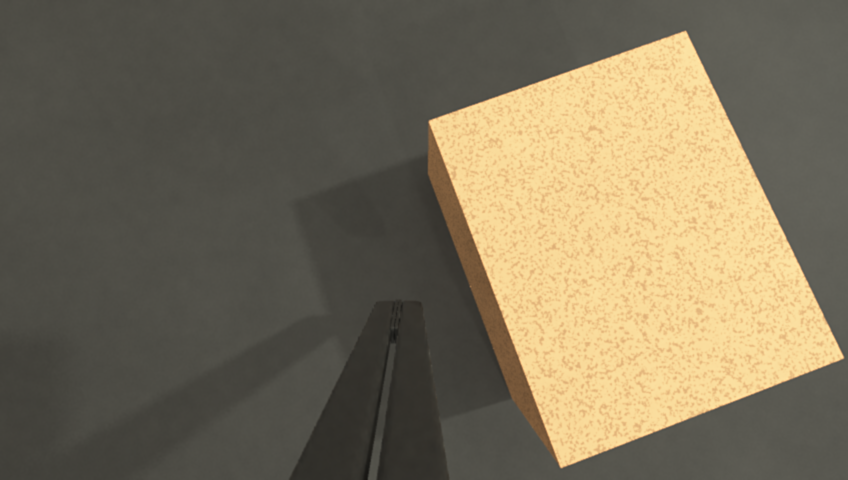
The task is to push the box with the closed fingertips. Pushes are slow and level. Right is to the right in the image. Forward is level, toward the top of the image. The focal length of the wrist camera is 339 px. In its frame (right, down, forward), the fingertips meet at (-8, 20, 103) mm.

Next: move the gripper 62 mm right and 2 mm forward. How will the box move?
It slides, and turns counterclockwise by about 30° (seen from above).

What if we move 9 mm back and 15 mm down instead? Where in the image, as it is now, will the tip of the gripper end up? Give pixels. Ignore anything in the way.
(402, 328)

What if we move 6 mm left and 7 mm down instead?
(383, 304)

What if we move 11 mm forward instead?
(399, 269)
